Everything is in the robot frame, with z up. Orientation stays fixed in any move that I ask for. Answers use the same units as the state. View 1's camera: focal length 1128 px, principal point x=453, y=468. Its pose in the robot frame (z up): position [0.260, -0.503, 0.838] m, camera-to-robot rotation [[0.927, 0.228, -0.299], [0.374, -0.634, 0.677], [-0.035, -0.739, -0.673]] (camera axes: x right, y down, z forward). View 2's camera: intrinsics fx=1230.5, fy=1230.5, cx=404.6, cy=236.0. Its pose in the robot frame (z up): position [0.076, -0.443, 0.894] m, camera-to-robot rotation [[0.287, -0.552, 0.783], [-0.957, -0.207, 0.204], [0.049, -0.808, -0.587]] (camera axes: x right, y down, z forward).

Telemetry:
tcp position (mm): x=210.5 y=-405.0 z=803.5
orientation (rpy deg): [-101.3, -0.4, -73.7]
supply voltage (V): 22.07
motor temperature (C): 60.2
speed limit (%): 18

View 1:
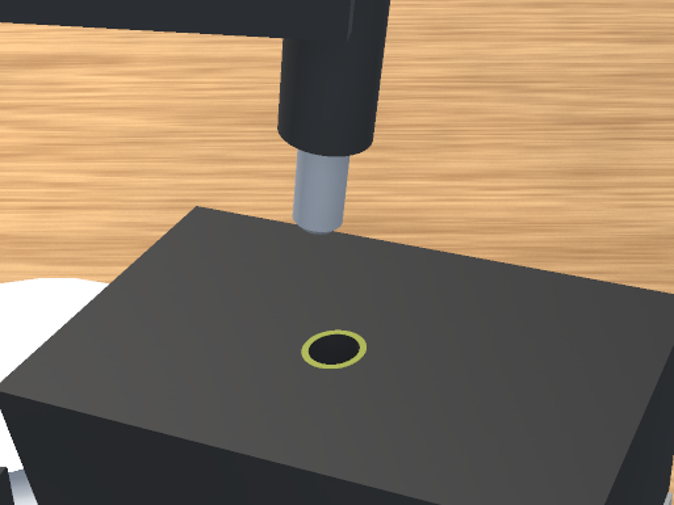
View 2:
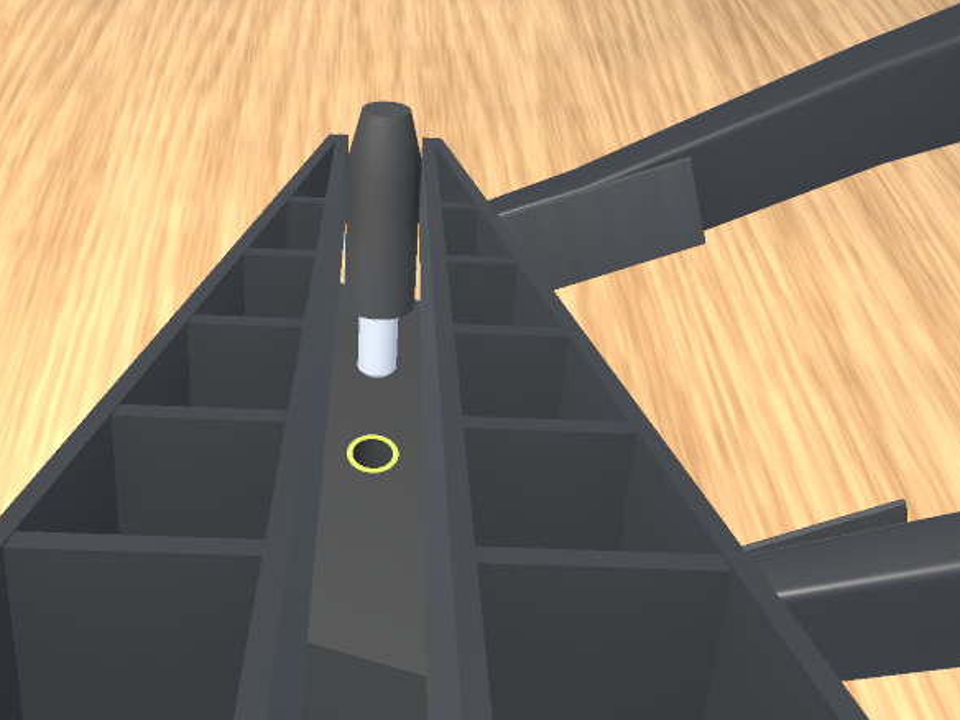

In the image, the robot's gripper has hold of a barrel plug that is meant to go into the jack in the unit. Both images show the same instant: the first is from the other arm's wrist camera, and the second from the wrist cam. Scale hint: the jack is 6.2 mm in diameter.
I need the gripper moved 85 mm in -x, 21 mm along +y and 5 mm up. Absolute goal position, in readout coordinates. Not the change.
x=125.5 y=-384.0 z=808.5
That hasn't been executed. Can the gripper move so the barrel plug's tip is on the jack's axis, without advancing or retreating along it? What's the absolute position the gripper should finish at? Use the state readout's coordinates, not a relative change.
x=210.6 y=-405.0 z=803.5
